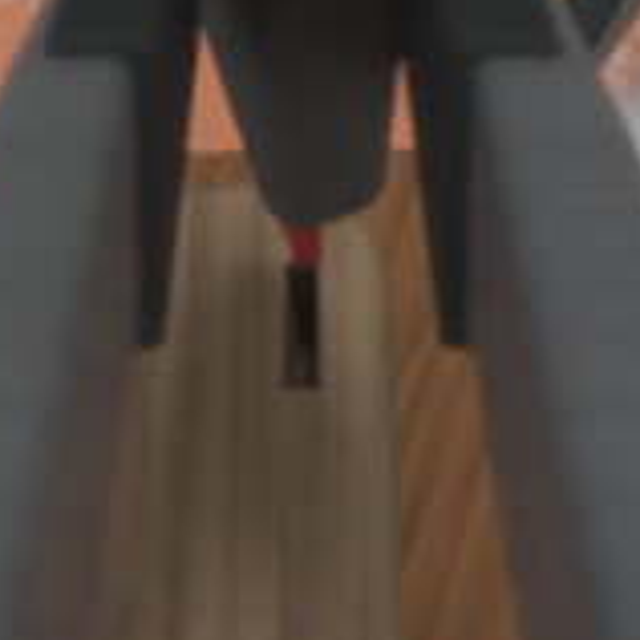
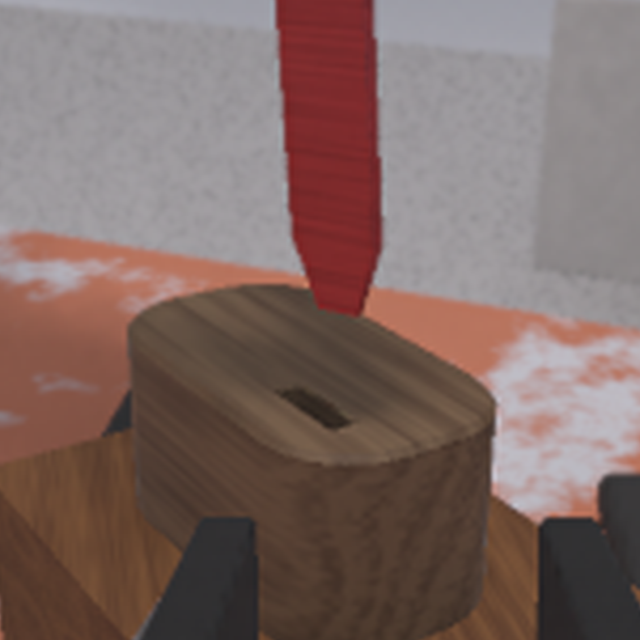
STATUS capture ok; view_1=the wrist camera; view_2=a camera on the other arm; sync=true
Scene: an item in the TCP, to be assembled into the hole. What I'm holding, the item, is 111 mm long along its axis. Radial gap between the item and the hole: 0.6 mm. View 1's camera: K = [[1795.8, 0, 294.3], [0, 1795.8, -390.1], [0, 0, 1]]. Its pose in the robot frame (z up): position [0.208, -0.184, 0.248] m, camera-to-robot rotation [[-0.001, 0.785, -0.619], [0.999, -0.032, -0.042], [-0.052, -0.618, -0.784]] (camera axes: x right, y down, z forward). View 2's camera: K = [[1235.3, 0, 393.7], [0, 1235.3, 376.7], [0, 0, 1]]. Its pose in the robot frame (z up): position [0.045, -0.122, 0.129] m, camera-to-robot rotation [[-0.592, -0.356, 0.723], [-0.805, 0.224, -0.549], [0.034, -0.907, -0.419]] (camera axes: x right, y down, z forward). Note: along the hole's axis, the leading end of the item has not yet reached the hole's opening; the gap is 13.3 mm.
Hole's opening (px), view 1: [301, 324]
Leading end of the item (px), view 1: [289, 234]
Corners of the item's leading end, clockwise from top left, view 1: [275, 210], [285, 206], [304, 258], [293, 262]
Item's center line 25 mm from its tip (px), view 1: [289, 141]
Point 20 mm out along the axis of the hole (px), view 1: [289, 255]
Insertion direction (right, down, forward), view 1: [0.05, 0.62, 0.78]
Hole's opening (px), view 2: [315, 406]
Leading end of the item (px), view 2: [340, 311]
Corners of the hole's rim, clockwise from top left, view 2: [276, 390], [299, 384], [356, 422], [331, 429]
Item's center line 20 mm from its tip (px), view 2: [330, 131]
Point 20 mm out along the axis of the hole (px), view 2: [316, 242]
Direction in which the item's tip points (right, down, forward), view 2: [0.03, 0.91, 0.42]
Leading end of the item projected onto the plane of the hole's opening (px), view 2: [338, 419]
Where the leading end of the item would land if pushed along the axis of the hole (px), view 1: [297, 280]
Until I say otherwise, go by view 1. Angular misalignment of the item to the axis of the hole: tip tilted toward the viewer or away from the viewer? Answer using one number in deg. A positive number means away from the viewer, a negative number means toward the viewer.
3
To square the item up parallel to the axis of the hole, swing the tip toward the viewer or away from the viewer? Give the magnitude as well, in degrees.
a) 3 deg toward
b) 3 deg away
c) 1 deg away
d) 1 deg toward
a
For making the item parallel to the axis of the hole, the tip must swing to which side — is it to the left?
No
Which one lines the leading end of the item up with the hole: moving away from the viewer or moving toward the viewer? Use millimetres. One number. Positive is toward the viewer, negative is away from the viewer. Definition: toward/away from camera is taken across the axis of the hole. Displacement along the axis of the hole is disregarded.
4.3
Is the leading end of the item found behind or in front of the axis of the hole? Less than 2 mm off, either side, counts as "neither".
Behind
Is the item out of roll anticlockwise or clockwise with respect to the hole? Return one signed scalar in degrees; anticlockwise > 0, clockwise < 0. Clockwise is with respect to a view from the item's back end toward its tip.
20
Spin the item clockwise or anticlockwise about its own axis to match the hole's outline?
Clockwise
